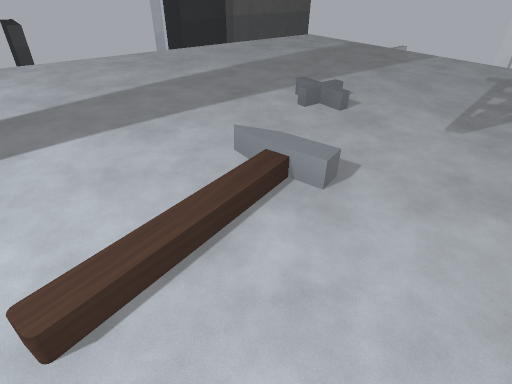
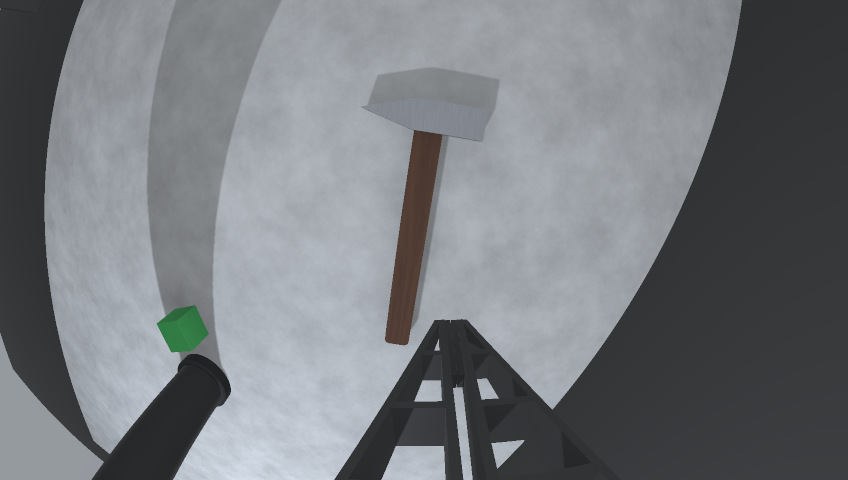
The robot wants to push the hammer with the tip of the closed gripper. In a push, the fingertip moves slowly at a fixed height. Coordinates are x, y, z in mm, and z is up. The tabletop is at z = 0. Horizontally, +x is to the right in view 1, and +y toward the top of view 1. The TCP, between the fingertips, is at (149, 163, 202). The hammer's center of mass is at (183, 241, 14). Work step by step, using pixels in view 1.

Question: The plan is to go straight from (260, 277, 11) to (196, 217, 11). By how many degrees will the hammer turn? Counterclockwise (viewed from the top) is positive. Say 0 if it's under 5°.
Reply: Center of mass: (280, 160)
Path: (353, 147) to (297, 176)
Looking along the push, its line passes 27 mm left of the center of mass.
Pushing on the left turns it clockwise.
Answer: -35
